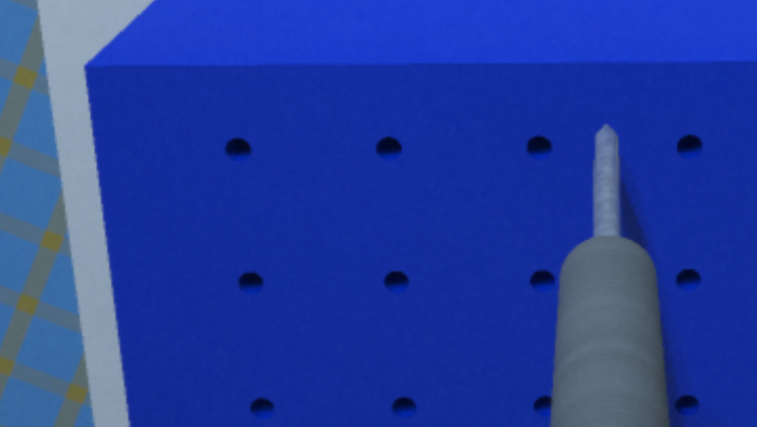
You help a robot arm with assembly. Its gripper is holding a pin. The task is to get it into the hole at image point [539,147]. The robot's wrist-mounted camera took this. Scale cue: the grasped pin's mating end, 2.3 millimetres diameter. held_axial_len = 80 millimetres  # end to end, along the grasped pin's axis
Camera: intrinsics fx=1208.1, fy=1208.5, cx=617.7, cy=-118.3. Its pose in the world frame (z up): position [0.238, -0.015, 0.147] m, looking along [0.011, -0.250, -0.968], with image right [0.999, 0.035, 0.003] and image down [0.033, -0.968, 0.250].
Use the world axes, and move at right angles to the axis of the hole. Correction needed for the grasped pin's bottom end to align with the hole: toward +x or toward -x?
-x

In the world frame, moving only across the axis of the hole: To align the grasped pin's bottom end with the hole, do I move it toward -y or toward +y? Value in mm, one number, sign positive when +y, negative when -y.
-4.8

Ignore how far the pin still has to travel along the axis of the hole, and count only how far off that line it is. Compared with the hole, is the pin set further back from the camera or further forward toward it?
Further forward

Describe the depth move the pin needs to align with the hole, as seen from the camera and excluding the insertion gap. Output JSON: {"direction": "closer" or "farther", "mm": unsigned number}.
{"direction": "farther", "mm": 5.1}

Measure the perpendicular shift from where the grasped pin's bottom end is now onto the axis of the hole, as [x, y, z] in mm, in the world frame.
[-6.8, -4.8, 0.0]

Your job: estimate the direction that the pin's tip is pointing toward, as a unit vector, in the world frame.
[-0.01, -0.05, -1.00]

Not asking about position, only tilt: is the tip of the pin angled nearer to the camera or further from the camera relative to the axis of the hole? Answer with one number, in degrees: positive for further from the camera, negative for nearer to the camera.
3

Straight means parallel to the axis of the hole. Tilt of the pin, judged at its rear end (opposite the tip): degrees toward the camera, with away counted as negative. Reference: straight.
3°

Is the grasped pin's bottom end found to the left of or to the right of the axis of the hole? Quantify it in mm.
6.6 mm right

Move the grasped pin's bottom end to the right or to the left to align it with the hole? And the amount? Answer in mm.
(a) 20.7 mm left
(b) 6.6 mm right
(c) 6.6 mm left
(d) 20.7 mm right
c

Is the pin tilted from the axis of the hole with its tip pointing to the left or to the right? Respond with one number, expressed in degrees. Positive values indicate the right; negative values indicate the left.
0

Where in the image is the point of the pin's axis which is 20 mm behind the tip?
(607, 220)

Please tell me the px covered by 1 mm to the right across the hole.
9.6

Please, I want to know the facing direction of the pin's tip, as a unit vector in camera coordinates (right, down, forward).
[-0.01, -0.20, 0.98]

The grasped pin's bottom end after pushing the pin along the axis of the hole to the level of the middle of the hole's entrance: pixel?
(606, 107)

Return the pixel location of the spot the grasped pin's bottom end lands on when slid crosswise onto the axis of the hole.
(536, 167)
